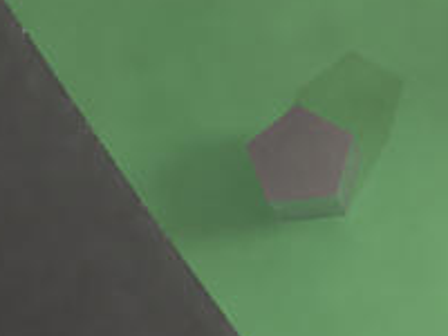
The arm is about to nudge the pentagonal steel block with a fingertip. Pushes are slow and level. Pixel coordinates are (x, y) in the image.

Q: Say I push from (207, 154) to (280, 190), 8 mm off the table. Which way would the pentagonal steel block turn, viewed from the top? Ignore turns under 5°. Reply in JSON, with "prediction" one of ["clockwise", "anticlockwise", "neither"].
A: {"prediction": "anticlockwise"}
